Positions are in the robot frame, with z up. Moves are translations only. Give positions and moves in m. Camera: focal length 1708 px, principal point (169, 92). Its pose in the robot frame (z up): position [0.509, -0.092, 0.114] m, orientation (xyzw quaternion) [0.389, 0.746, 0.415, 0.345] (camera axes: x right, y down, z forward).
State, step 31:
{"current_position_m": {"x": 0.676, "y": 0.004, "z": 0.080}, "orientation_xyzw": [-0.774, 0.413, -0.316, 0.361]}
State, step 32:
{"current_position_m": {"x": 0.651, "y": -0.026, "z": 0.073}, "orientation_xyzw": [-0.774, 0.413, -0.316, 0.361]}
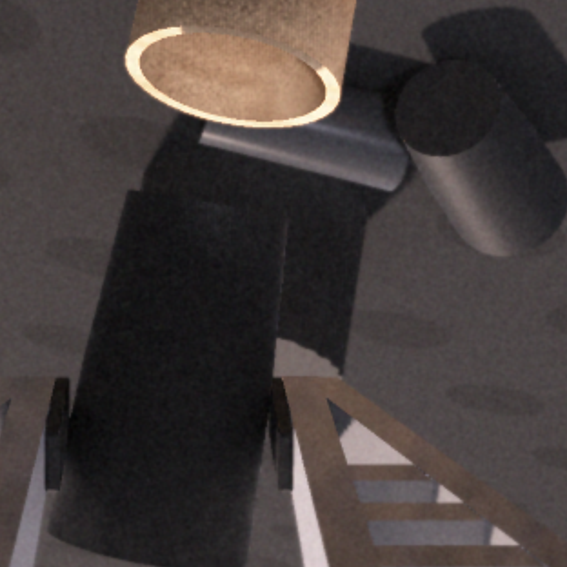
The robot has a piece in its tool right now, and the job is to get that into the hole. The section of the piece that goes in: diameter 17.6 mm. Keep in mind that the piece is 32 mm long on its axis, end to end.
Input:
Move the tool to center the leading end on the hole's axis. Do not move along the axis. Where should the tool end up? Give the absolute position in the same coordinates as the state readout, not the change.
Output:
{"x": 0.651, "y": -0.026, "z": 0.073}

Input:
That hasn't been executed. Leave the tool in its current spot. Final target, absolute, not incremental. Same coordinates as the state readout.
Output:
{"x": 0.651, "y": -0.026, "z": 0.073}
